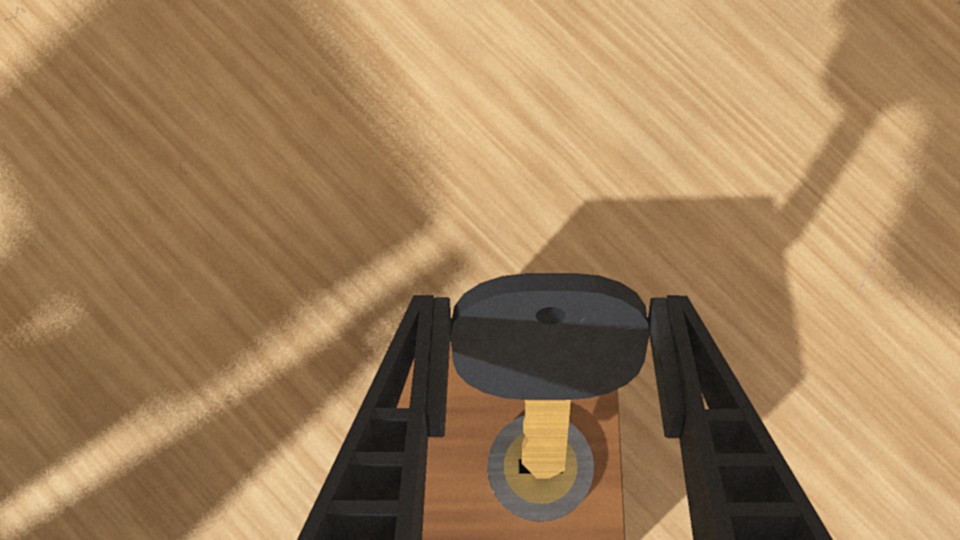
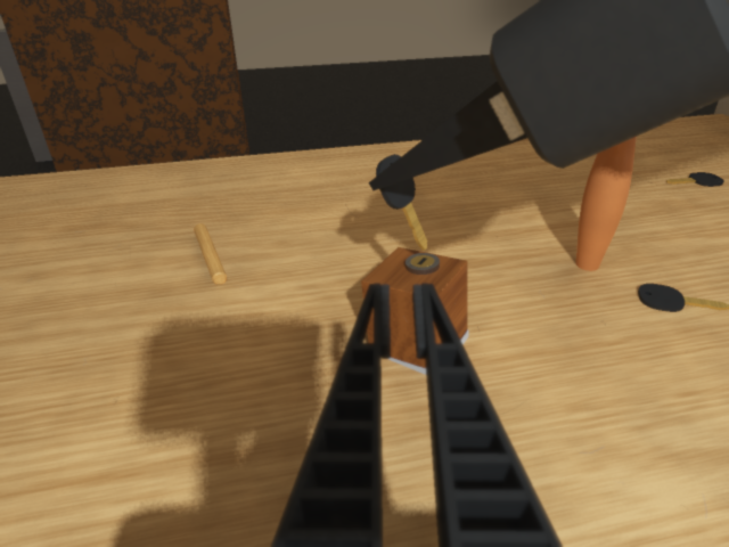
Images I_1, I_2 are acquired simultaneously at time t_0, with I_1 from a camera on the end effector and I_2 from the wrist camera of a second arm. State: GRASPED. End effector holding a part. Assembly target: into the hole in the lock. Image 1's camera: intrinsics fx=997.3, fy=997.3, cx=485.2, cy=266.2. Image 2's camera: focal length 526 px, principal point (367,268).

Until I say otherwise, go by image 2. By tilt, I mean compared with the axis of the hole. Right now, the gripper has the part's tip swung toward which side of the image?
Right

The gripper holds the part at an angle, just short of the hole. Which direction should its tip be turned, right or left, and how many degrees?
Left, 19 degrees

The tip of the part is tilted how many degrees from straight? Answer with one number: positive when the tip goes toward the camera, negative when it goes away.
+10°

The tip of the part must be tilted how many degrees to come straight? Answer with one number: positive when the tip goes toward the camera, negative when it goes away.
-10°

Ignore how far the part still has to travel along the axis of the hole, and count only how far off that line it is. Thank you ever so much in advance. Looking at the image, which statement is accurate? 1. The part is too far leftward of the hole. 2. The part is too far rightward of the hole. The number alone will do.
2

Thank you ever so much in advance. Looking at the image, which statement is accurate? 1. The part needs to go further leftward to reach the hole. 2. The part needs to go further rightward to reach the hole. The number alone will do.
1

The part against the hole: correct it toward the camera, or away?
away

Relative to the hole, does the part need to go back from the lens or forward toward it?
Back from the lens, 1 mm.
